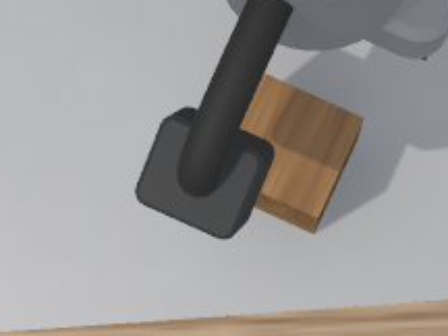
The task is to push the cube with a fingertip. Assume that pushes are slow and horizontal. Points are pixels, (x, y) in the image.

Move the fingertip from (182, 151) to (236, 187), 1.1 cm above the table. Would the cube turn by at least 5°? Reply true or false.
true
